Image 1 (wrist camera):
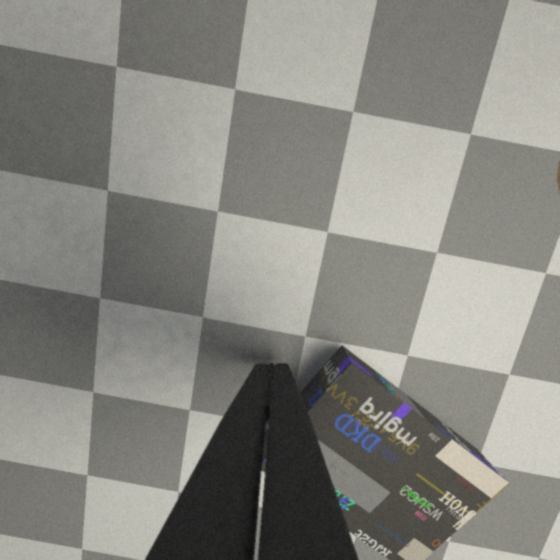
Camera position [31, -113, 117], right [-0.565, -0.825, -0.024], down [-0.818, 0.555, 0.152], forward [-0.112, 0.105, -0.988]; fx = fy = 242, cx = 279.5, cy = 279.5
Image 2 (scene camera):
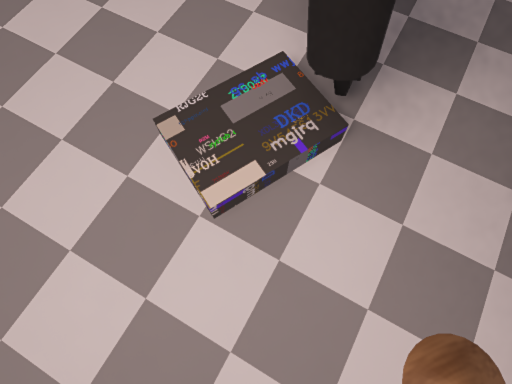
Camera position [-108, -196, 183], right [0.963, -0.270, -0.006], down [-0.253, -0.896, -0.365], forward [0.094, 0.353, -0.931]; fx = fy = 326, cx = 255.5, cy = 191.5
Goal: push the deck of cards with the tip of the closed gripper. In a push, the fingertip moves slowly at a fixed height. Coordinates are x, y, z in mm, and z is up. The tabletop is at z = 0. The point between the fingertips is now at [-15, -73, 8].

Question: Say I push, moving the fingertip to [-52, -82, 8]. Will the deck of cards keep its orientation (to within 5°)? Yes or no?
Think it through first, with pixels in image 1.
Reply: The push goes from [271, 369] to [330, 417].
In image 1, it goes mostly right.
The center of mass is at [375, 457].
The push's line passes through the center of mass.
Pushing right, through the center of mass, slides it with almost no turn.
Answer: Yes

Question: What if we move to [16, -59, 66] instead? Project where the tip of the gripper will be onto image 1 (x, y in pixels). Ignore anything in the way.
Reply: [135, 426]

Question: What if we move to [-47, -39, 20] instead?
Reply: [250, 472]

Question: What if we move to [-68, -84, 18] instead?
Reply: [355, 456]

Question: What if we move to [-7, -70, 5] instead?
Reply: [257, 356]

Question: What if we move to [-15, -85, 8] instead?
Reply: [292, 355]
